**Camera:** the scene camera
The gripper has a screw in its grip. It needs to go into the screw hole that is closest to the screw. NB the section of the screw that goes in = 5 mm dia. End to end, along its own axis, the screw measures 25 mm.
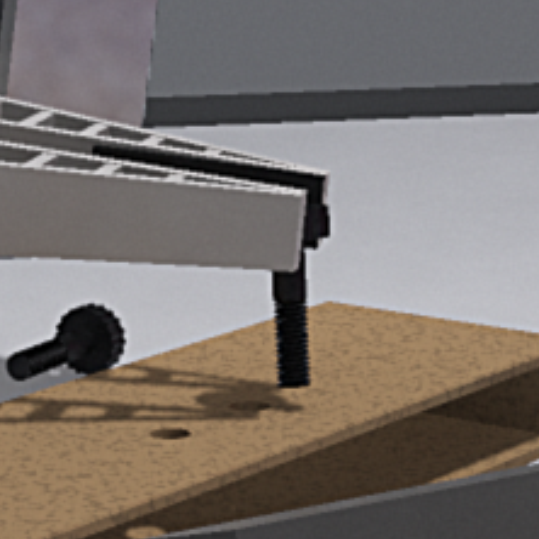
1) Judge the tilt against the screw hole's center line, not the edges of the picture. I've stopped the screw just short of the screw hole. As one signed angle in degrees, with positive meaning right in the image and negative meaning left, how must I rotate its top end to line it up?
3°
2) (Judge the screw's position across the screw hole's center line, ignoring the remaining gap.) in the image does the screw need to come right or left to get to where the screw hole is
left
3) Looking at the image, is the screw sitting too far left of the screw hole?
No
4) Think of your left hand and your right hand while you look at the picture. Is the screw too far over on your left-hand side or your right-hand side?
It's too far over on the right-hand side.
